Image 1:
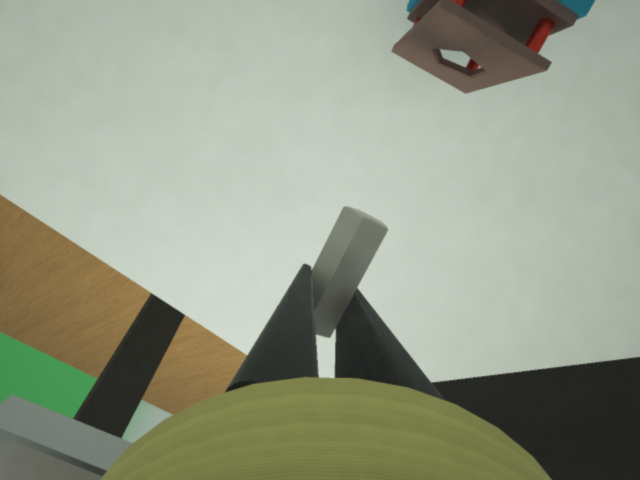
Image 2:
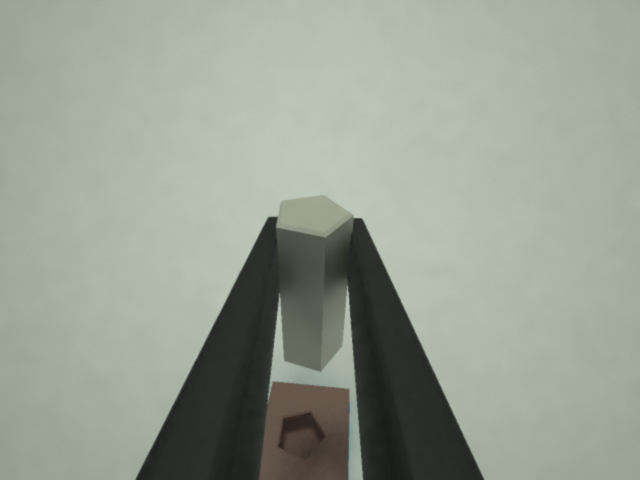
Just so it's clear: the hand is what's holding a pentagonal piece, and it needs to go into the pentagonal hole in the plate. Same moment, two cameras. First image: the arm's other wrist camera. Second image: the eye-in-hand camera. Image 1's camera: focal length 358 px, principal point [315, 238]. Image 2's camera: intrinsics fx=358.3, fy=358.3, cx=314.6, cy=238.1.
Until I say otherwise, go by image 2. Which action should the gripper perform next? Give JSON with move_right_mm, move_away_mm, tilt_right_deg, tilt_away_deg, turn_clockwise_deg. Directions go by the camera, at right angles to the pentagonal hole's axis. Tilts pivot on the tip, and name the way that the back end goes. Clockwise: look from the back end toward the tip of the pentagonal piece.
{"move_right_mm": -4.3, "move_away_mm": 4.4, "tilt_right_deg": 0, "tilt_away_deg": 0, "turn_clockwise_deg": 5}
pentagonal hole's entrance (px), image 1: [457, 63]
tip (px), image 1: [367, 216]
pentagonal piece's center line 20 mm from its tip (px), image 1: [346, 258]
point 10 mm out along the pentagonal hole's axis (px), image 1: [444, 88]
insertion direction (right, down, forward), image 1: [0.43, -0.88, -0.21]
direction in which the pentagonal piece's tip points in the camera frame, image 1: [0.43, -0.88, -0.21]
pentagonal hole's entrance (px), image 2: [300, 433]
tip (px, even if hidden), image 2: [310, 347]
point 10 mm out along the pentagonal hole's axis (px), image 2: [300, 422]
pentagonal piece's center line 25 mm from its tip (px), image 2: [311, 294]
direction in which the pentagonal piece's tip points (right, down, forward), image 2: [-0.01, 0.82, 0.57]
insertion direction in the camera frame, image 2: [-0.01, 0.82, 0.57]
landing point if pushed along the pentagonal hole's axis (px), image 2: [309, 443]
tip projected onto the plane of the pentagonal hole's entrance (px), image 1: [451, 55]
